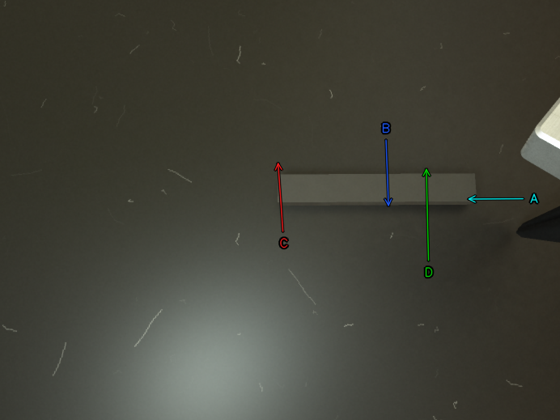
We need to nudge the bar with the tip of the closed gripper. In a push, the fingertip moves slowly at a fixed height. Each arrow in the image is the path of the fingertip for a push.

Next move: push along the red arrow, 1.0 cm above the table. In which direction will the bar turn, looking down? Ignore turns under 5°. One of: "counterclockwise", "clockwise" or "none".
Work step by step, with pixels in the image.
The push goes from [282, 231] to [278, 163].
In the image, it goes mostly up.
The center of mass is at [375, 189].
The push's line passes left of the center of mass.
Pushing up, left of the center of mass, turns it clockwise.
Answer: clockwise
